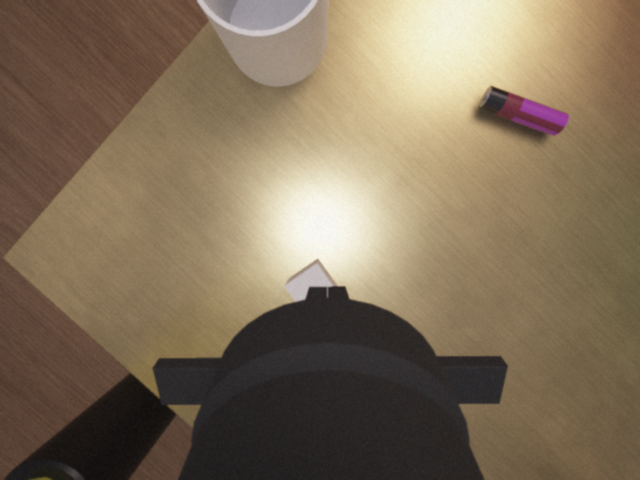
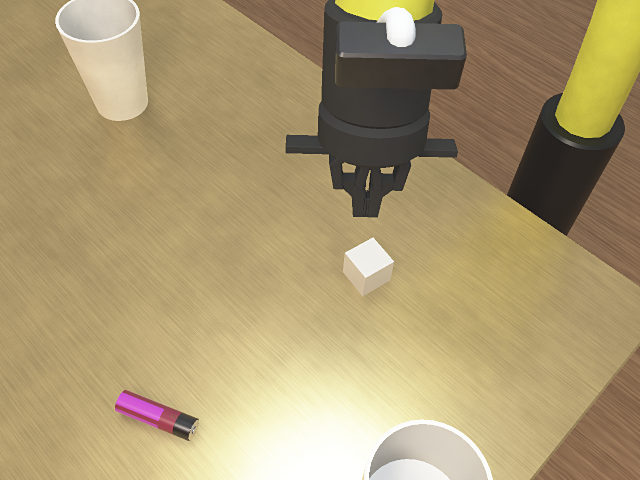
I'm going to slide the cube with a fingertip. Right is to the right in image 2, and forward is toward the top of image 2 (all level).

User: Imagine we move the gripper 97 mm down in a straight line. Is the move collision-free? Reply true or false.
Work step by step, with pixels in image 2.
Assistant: Path of the gripper's tip: (365, 212) to (355, 279)
Height above the table: 119 mm to 22 mm
After 86 mm, a finger hits the cube at (366, 268).
Answer: false
